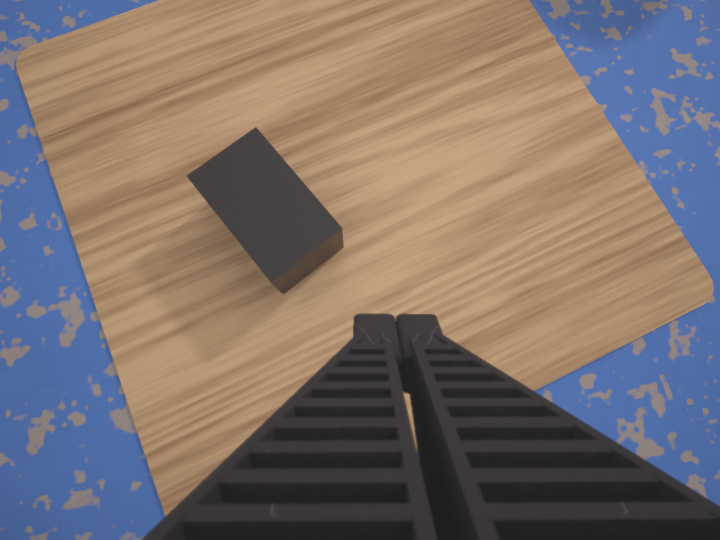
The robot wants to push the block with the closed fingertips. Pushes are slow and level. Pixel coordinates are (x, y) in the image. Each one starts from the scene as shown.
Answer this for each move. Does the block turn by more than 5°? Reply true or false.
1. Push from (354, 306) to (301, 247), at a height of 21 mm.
false
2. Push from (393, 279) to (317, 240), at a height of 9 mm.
false
